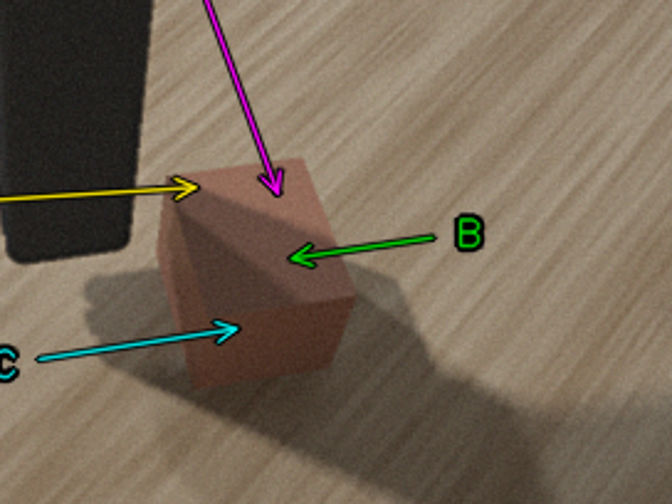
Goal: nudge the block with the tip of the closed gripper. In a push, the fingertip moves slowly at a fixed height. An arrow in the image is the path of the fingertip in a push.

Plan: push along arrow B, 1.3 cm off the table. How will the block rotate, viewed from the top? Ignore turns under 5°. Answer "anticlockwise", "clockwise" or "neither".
neither
